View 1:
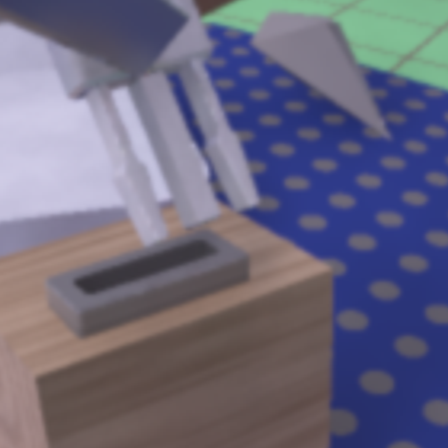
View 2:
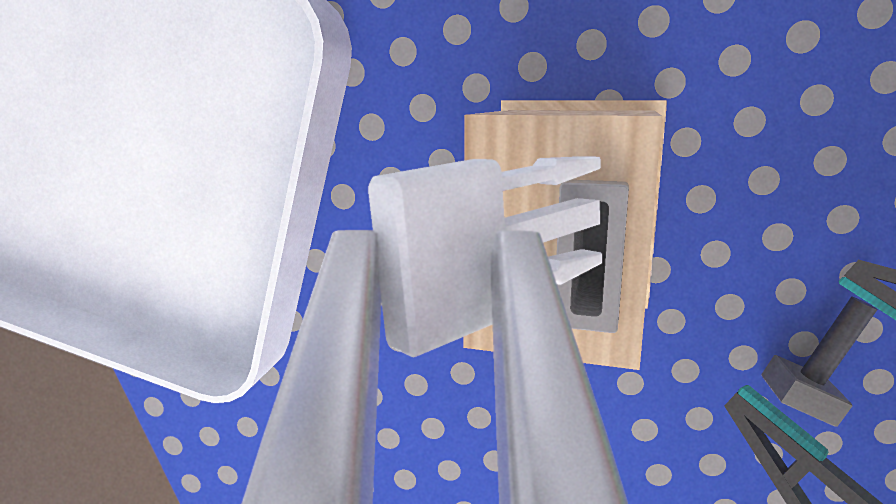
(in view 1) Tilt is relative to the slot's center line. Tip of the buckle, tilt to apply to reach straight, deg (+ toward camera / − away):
-28°

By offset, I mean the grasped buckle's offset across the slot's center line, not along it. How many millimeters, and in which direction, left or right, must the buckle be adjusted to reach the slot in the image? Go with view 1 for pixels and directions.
10.5 mm, left

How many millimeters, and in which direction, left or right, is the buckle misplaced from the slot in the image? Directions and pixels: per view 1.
10.5 mm, right

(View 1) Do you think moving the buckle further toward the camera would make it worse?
No

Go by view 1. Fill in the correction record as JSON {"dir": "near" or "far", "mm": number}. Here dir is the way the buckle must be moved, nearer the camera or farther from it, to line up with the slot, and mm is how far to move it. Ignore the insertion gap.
{"dir": "near", "mm": 5.9}

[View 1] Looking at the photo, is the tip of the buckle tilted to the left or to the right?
To the right.
